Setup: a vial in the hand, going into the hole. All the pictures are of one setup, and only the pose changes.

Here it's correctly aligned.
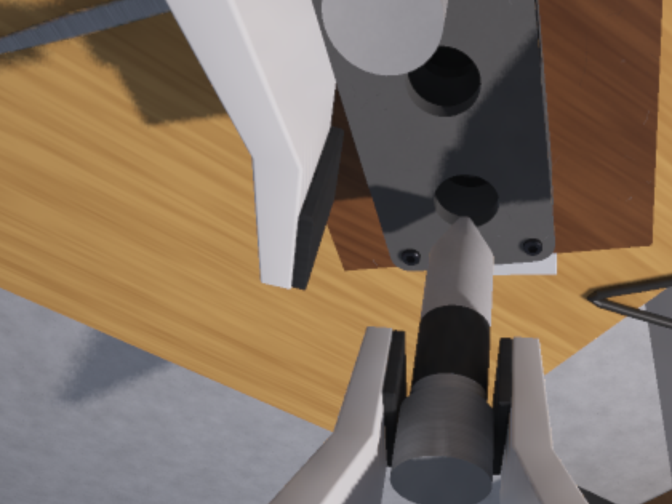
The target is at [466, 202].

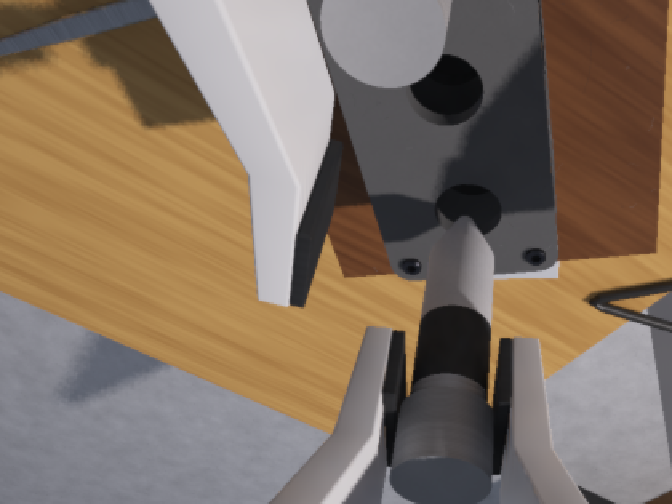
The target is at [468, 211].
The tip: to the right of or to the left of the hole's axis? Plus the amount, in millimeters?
left, 0.4 mm
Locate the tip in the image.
[465, 221]
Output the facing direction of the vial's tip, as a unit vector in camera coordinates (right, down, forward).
[0.07, -0.74, 0.66]

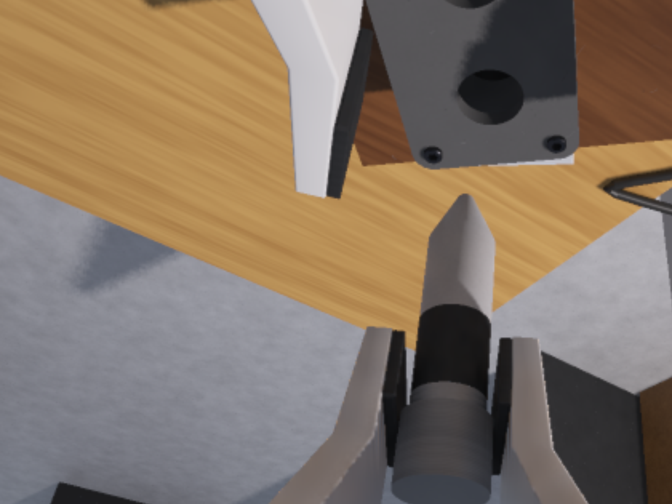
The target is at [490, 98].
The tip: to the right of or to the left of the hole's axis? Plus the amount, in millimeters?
left, 3.8 mm
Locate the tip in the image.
[465, 199]
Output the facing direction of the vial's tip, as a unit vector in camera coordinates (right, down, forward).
[0.07, -0.84, 0.54]

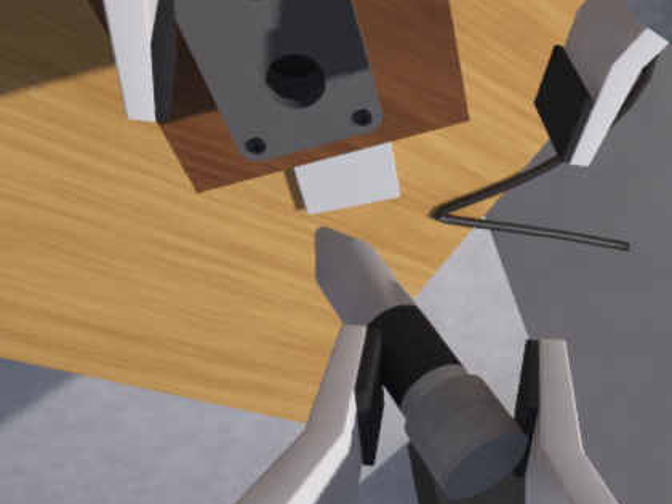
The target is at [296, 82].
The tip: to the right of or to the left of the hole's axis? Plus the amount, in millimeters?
right, 1.7 mm
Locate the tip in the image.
[321, 232]
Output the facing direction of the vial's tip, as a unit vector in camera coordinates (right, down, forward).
[-0.51, -0.66, 0.54]

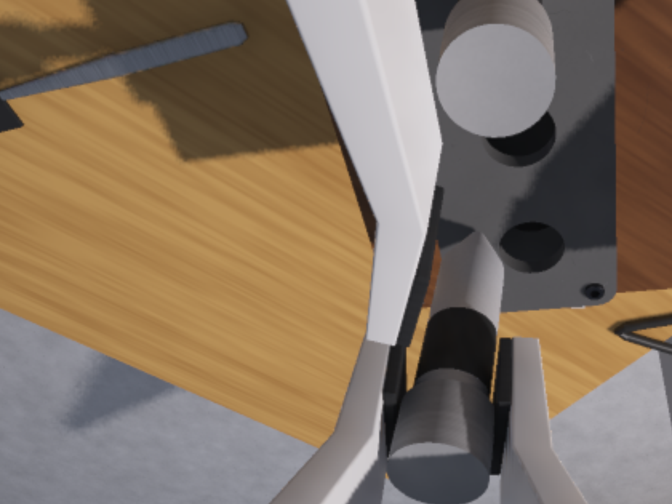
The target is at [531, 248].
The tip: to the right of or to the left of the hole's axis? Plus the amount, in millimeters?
left, 12.9 mm
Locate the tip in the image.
[477, 237]
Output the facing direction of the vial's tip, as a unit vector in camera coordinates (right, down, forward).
[0.12, -0.67, 0.73]

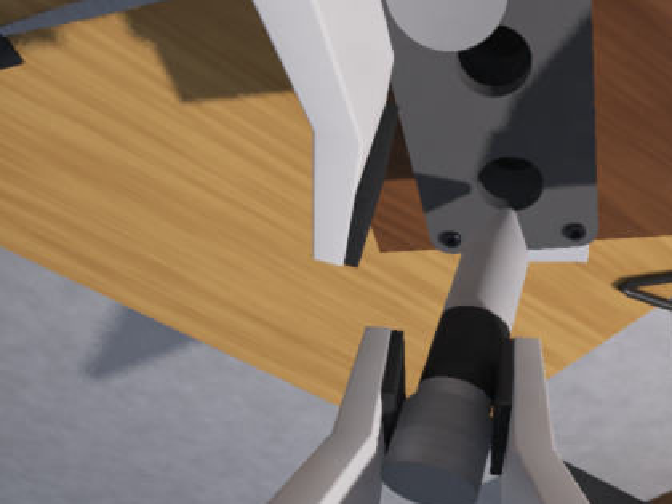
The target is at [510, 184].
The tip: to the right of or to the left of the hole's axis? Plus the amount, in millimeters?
right, 0.1 mm
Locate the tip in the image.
[508, 213]
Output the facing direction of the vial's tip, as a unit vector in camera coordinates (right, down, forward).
[0.24, -0.78, 0.58]

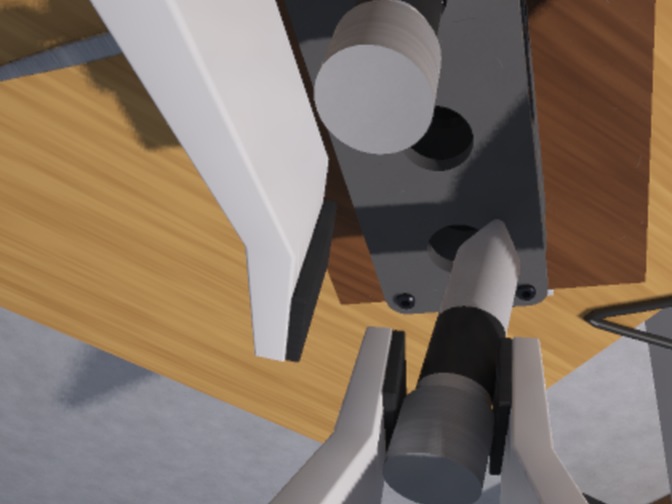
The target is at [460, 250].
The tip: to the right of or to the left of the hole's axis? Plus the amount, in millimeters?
right, 8.4 mm
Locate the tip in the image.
[497, 225]
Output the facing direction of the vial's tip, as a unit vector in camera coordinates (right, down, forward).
[0.20, -0.73, 0.66]
